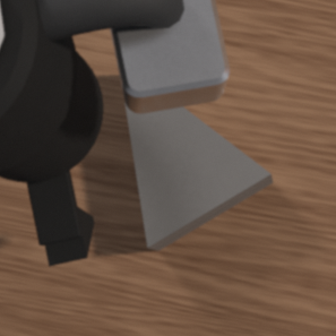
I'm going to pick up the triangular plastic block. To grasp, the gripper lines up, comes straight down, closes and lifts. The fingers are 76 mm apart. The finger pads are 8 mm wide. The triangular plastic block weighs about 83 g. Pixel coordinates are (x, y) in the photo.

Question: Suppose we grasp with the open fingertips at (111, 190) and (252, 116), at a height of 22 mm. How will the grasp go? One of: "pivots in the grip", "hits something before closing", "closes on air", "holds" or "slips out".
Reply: holds
